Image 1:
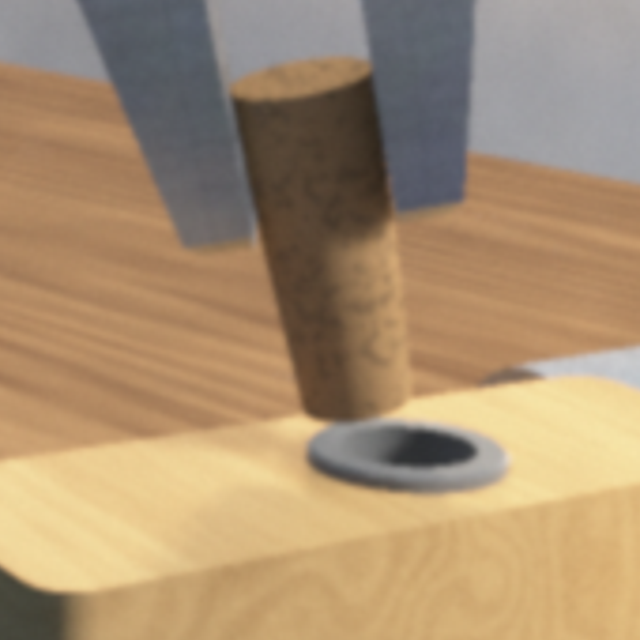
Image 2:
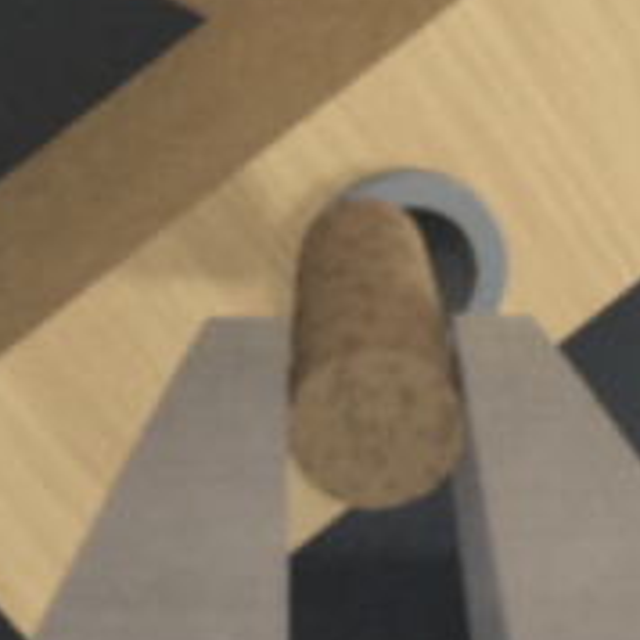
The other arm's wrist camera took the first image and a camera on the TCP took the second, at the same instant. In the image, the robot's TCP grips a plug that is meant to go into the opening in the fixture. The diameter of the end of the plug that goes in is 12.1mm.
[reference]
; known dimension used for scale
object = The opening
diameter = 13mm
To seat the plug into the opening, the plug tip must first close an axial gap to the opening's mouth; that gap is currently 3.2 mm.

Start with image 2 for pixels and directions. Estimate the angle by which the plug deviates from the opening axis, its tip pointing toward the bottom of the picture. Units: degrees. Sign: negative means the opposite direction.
-7

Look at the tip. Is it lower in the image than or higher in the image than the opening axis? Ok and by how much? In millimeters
higher, 3.4 mm

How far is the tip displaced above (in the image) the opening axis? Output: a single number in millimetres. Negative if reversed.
3.4
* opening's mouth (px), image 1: (408, 446)
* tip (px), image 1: (357, 400)
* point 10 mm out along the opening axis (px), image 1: (415, 341)
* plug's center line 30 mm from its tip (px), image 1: (302, 88)
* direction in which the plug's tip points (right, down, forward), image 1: [0.16, 0.90, 0.41]
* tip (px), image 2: (361, 255)
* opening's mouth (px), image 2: (406, 278)
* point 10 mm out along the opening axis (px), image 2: (439, 314)
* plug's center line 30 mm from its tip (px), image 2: (374, 424)
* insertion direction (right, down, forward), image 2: [-0.26, -0.29, 0.92]
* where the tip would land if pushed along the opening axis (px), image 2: (352, 244)
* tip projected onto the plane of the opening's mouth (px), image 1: (355, 433)

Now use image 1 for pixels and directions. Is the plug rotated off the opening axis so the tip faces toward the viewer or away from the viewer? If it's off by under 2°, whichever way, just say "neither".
away
